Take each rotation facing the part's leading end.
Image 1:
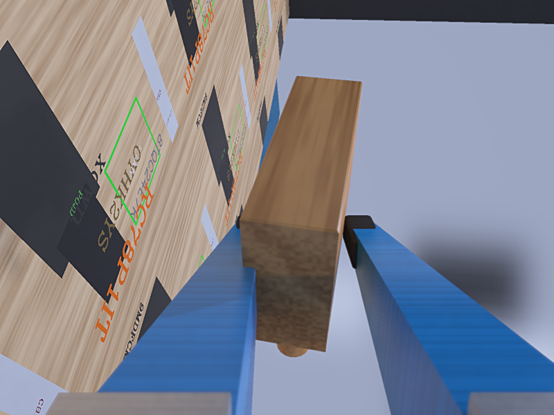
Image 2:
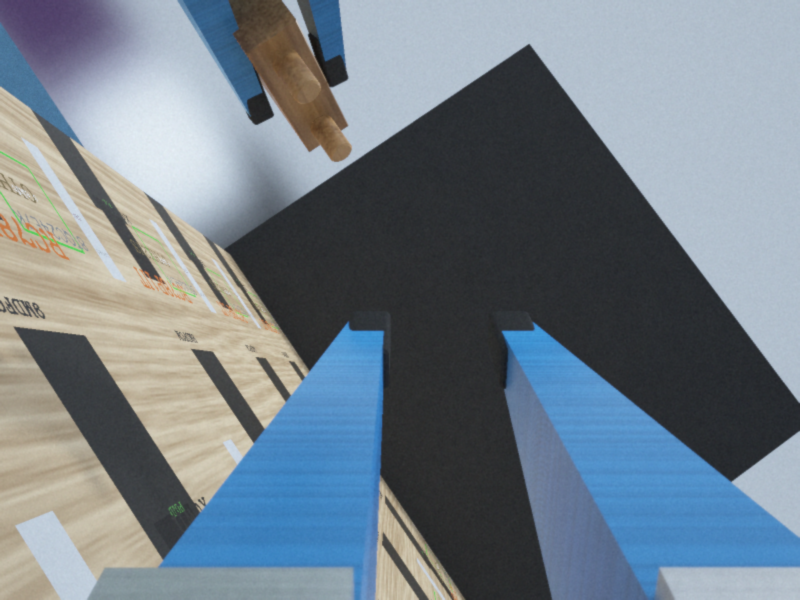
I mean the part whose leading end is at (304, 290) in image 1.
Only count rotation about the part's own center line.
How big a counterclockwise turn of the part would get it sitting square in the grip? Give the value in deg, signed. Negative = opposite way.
-12
